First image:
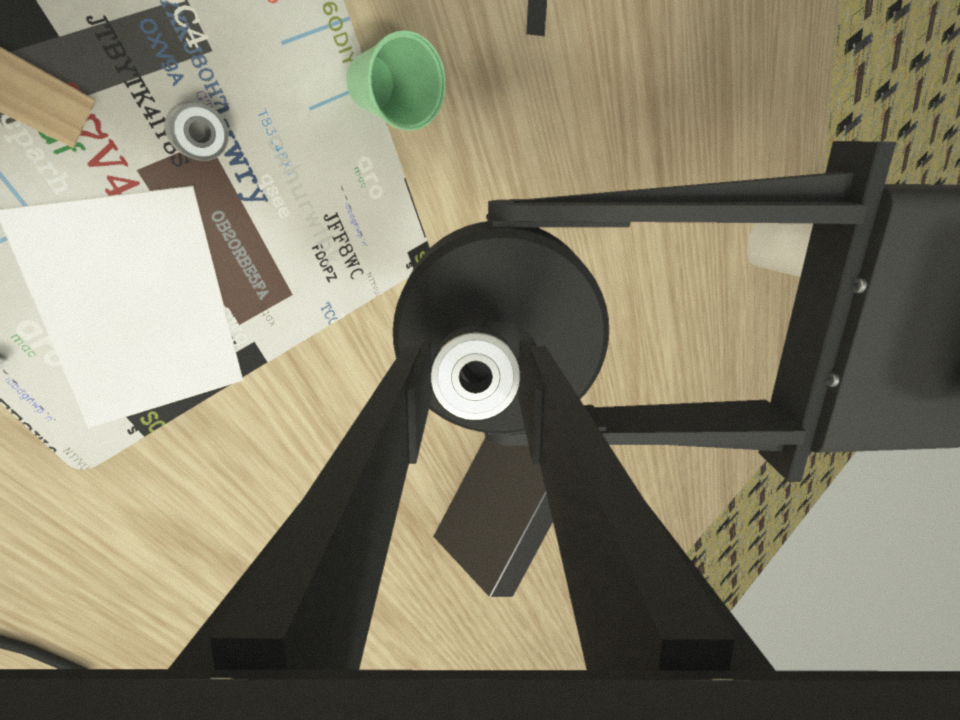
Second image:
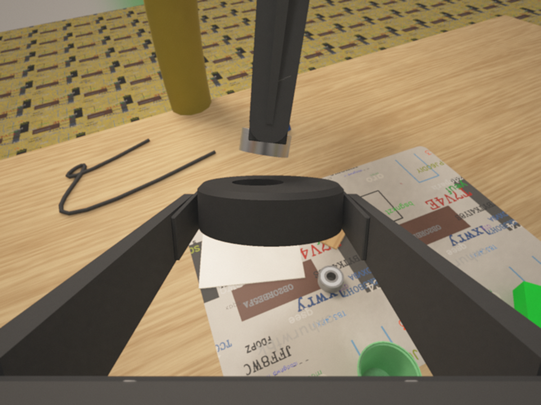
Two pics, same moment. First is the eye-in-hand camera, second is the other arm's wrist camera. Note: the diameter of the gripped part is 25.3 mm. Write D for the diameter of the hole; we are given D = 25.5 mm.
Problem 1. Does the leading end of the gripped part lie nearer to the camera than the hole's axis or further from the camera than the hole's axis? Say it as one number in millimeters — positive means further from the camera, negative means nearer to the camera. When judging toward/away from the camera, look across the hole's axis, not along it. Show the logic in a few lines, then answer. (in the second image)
The second image: leading end at (263, 153), hole at (257, 182)
The first image: leading end at (474, 367), hole at (499, 359)
Let g be the gap along the axis, d the offset away from the second image's camera, and s the offset to the right in the second image
s ≈ 2.8 mm
In the second image it looks 14.5 mm out along the axis: 0.99 g + 0.13 d = 14.5
In the first image it looks -7.7 mm across the axis (right is positive): -1.0 d + 0.09 s = -7.7
Solving: g = 13.6 mm, d = 8.0 mm
=> 8.0
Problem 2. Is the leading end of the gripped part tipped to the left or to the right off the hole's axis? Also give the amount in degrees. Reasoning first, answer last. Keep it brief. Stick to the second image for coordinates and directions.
Leading end at (263, 153)
10 mm back along its center line: (266, 133)
If it were straight, that would be at (263, 133)
The difference has a component of 3.0 px to the right
At about 2.0 px/mm, that's 3.0 / 2.0 = 1.5 mm
Its rear end leans asin(1.5 / 10) = 9° that way, so its leading end points to the left
=> left, 9°
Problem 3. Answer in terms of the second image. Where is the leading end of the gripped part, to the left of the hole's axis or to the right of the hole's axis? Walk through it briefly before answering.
Leading end at (263, 153), hole at (257, 182)
Gap along the axis ≈ 13.6 mm
Pushed straight in, it lands at (263, 180)
Its miss has a component of 5.6 px to the right
Scale that way ≈ 1.99 px/mm
Offset = 5.6 / 1.99 = 2.8 mm
=> right
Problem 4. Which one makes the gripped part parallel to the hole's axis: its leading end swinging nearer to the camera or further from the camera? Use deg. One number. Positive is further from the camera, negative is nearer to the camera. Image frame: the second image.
-2
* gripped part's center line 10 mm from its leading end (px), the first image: (475, 376)
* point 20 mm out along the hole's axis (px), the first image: (502, 384)
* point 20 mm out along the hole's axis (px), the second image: (257, 140)
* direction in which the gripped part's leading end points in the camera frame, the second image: [-0.16, 0.96, 0.22]
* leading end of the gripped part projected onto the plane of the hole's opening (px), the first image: (474, 351)
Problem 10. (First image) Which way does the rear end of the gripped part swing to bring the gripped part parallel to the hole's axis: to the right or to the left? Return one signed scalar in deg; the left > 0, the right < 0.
2
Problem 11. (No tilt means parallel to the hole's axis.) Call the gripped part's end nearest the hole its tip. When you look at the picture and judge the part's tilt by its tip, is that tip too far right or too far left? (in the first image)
The tip is too far left.
